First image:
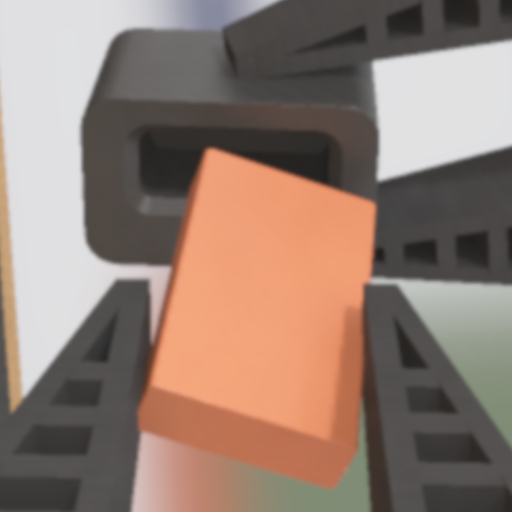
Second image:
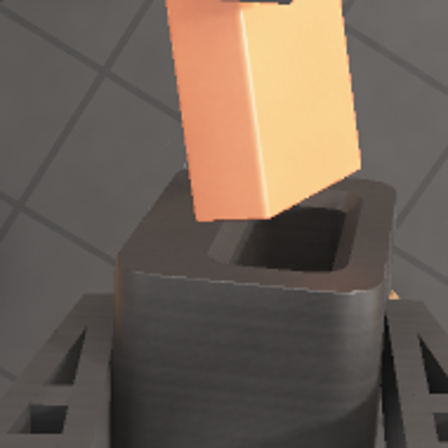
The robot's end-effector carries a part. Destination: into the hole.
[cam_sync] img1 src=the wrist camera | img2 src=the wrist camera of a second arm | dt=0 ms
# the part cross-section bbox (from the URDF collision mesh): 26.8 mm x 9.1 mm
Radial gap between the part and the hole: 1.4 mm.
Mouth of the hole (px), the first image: (232,173)
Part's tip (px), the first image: (282,196)
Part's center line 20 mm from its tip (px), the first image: (267,291)
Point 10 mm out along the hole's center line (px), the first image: (228,206)
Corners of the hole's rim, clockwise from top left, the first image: (136,135), (330,142), (327,210), (138,203)
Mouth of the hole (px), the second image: (290,224)
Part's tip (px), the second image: (283,193)
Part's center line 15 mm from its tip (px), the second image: (266,63)
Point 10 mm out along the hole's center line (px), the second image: (295,143)
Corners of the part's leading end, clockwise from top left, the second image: (193,222), (295,171), (363,167), (268,219)
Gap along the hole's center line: 6.0 mm
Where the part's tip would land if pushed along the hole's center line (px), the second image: (280,243)
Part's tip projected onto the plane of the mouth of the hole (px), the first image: (283,177)
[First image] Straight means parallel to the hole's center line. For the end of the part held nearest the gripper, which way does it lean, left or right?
left
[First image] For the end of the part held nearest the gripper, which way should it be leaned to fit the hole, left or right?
right
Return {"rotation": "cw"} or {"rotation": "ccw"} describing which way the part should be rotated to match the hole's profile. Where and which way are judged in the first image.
{"rotation": "ccw"}
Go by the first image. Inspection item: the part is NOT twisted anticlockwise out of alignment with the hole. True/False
True
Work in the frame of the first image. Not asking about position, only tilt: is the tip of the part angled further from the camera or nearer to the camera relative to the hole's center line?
Nearer
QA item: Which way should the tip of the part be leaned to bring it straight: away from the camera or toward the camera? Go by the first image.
The tip should be leaned 11° away from the camera.
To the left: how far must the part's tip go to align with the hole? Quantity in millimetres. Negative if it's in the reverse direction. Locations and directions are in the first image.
7.9
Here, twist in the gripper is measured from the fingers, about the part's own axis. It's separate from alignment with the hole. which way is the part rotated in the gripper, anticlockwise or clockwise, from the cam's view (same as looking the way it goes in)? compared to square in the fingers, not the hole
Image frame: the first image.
clockwise
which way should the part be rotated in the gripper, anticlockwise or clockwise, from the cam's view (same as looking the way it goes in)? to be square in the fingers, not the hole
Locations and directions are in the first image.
anticlockwise
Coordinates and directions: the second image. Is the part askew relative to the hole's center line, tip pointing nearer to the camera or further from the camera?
Nearer
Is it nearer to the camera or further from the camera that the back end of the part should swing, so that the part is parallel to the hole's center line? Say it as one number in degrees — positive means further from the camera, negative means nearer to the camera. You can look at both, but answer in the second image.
-5
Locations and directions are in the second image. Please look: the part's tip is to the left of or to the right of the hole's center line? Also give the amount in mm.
1.1 mm left
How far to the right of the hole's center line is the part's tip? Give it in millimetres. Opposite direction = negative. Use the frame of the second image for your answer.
-1.1
